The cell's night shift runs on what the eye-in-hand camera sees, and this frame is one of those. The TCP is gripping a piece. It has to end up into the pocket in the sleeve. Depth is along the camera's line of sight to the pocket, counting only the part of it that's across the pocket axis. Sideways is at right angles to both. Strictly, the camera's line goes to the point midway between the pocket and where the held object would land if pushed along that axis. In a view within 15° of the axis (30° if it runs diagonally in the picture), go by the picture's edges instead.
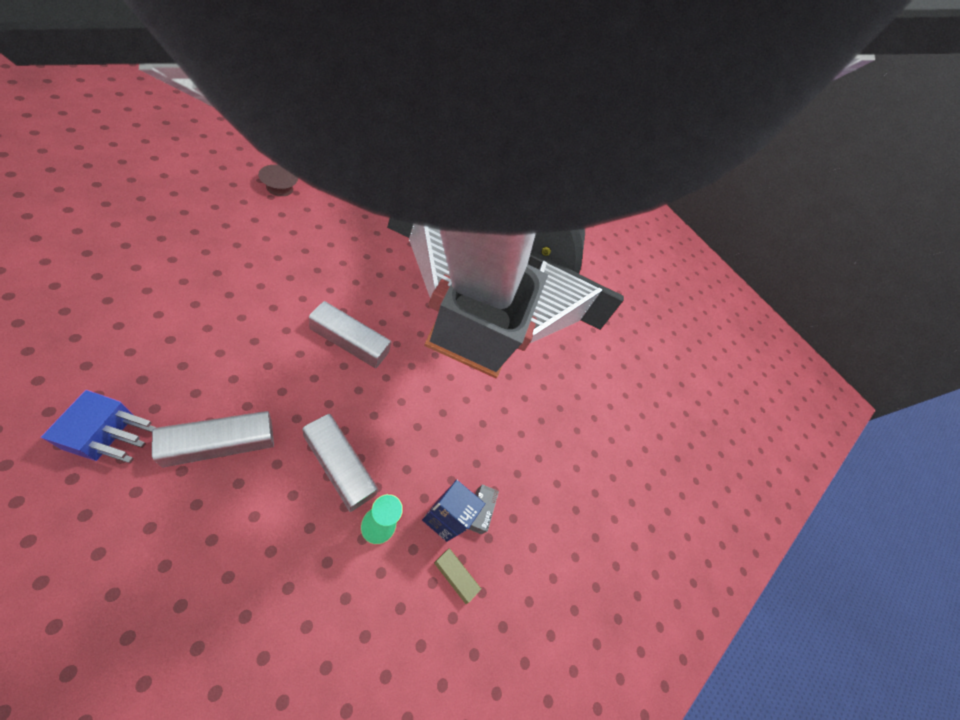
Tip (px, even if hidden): (489, 272)
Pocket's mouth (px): (497, 289)
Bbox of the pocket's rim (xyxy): [451, 246, 539, 333]
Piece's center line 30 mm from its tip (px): (491, 236)
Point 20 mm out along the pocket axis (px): (512, 260)
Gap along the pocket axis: 4.3 mm
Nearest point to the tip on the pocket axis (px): (500, 283)
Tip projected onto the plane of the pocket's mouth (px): (487, 278)
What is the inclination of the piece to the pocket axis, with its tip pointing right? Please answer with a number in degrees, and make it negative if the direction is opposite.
8.1
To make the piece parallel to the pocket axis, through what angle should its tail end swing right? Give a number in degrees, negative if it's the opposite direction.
8.1
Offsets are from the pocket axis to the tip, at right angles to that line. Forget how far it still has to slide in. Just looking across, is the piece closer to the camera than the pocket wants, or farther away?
farther away
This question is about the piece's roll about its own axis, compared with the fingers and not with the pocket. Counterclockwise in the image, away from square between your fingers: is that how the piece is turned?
No
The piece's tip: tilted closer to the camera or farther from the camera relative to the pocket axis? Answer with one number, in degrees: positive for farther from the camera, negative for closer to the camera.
14.9
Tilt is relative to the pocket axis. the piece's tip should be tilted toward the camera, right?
yes
